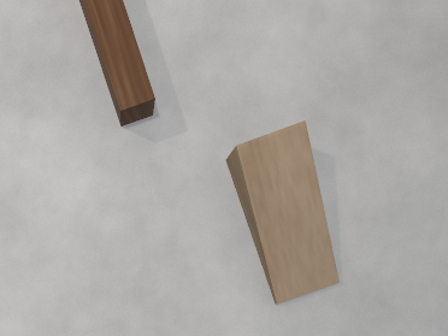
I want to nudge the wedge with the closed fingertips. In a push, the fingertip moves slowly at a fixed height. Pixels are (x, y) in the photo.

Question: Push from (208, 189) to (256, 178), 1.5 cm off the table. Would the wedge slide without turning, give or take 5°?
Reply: No

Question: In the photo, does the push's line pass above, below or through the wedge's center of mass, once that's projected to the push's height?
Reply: Above it

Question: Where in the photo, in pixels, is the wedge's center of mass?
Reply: (280, 199)

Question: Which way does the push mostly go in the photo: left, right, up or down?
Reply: right
